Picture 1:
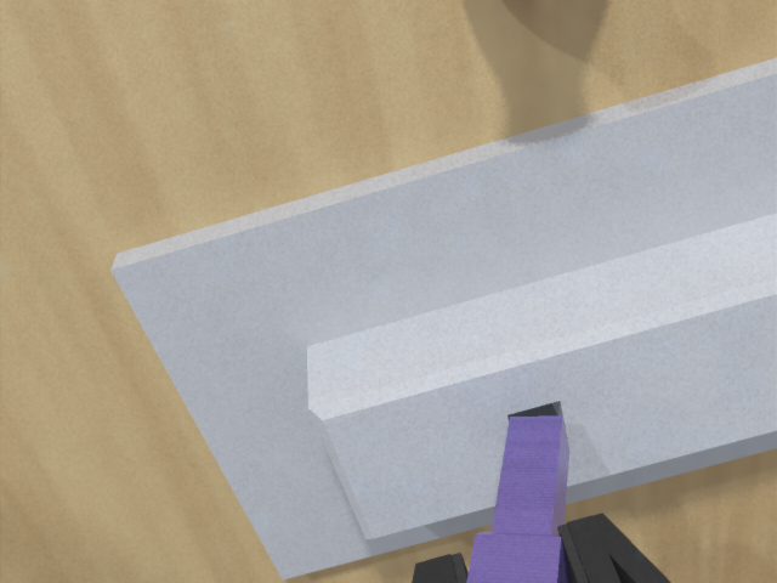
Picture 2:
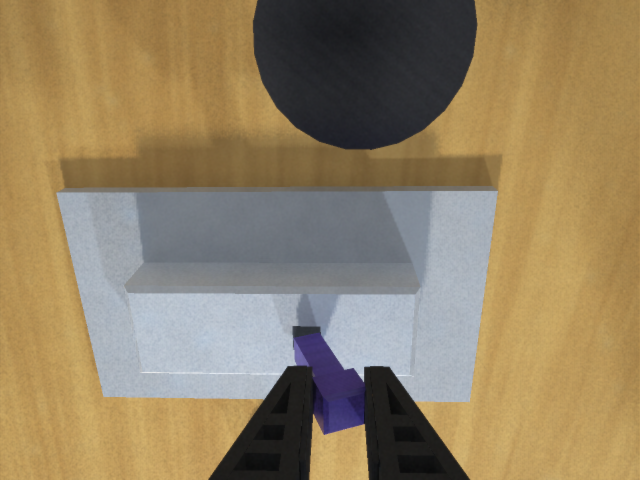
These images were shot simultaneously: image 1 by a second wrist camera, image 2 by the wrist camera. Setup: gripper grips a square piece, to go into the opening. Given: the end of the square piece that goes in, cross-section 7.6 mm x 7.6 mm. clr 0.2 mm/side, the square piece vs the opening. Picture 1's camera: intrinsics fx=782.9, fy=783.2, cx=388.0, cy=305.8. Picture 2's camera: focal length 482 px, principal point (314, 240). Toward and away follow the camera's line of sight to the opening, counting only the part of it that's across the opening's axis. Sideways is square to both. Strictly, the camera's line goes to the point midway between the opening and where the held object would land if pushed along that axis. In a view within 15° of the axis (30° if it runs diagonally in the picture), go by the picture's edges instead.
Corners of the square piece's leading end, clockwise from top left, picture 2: (293, 337), (319, 332), (320, 355), (294, 361)
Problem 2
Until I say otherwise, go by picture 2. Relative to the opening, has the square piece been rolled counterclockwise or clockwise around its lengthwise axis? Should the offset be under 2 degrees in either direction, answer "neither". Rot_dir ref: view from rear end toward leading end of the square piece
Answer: neither
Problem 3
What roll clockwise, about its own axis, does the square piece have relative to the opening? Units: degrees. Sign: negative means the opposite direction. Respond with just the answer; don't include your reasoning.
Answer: -0.4
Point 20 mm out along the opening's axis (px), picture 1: (578, 531)
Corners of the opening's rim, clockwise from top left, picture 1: (507, 415), (560, 400), (567, 438), (516, 452)
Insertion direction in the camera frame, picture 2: [0.04, -0.38, 0.92]
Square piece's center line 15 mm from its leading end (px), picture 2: (325, 377)
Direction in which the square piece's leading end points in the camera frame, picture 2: [-0.32, -0.31, 0.89]
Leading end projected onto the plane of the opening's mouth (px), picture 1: (535, 422)
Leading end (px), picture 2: (307, 346)
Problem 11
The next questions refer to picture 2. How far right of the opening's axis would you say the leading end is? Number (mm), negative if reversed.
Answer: 0.3
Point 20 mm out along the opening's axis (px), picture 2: (302, 384)
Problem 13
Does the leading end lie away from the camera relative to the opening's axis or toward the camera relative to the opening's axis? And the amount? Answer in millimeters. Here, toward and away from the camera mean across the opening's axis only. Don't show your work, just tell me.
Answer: Away, 1.1 mm
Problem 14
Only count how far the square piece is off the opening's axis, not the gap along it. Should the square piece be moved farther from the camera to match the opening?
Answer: No
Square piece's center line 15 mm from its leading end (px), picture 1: (529, 520)
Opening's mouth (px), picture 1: (538, 427)
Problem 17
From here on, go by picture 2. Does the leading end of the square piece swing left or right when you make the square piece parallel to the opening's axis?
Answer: Right
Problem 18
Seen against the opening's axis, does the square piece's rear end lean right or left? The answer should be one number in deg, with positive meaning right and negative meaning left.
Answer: 20.5
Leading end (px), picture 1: (540, 433)
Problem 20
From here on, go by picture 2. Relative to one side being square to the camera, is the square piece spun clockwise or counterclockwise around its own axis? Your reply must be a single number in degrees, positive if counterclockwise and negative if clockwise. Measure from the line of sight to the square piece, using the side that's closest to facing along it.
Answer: -24.2
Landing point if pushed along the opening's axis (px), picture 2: (307, 341)
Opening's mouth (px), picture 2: (306, 338)
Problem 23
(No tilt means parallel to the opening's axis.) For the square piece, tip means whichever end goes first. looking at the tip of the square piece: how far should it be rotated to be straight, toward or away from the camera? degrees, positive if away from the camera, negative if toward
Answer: -5.3°
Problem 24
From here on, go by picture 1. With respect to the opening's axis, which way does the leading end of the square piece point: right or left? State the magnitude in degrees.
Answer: Right, 21.2 degrees
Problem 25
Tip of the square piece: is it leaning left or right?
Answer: Right.
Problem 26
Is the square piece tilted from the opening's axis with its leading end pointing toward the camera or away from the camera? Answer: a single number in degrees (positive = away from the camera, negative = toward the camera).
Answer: -0.6
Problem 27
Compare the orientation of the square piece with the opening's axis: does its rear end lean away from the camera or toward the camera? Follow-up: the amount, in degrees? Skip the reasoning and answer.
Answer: Away, 0.6 degrees
